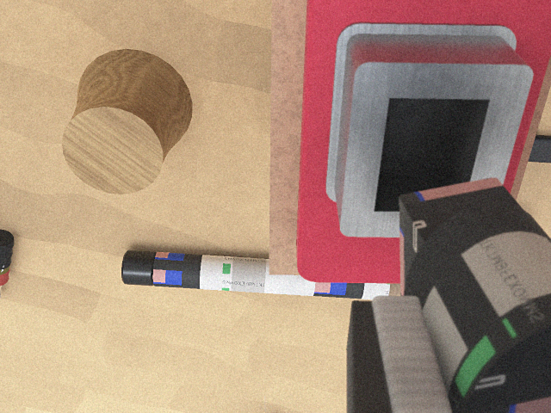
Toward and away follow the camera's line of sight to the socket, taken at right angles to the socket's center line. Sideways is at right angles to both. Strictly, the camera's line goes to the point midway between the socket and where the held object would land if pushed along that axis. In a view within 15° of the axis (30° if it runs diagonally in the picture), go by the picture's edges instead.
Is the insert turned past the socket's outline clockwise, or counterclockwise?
counterclockwise

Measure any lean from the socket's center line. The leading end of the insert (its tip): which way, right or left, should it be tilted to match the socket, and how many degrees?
Right, 7°

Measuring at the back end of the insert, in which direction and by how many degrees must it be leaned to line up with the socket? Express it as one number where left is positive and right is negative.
+7°

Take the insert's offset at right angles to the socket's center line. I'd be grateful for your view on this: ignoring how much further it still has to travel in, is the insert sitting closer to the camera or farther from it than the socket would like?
farther

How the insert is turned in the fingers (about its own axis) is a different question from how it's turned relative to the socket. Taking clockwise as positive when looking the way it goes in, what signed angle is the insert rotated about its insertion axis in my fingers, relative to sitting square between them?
-9°

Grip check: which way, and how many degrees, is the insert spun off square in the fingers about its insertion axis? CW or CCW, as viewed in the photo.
CCW 9°

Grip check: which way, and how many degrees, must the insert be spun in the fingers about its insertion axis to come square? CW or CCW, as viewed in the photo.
CW 9°

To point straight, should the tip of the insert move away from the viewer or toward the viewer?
away

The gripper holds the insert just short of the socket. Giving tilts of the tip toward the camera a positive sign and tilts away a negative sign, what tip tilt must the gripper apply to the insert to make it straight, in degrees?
-4°

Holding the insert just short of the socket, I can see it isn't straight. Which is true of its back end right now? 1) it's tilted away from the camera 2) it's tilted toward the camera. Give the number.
1
